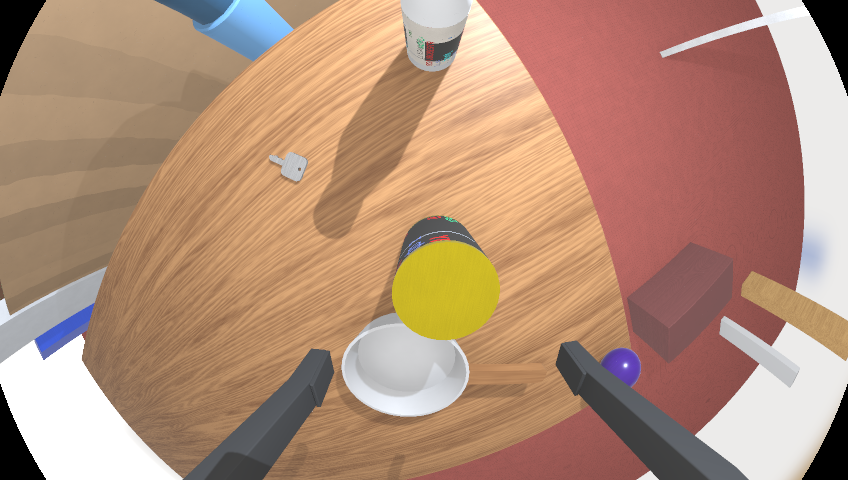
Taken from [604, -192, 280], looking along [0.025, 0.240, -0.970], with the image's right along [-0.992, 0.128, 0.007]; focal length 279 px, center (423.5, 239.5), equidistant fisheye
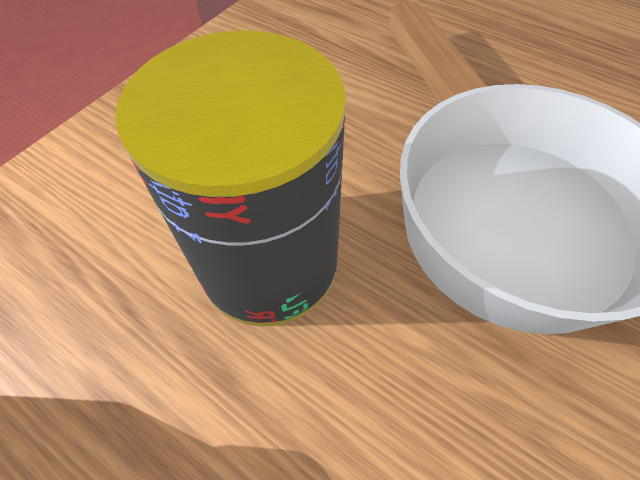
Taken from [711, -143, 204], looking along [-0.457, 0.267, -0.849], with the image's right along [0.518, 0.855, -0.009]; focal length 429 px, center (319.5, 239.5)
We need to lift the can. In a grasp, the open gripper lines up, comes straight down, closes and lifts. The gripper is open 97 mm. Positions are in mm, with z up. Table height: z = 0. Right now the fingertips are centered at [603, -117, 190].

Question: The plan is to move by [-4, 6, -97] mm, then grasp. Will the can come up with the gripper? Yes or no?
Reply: Yes

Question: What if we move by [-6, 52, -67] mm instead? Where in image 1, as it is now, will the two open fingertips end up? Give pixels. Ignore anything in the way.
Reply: [385, 358] and [520, 353]

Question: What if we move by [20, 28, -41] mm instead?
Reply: [331, 356] and [494, 356]

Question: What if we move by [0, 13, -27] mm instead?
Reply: [352, 348] and [535, 343]

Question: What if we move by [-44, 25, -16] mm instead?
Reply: [441, 373] and [608, 352]
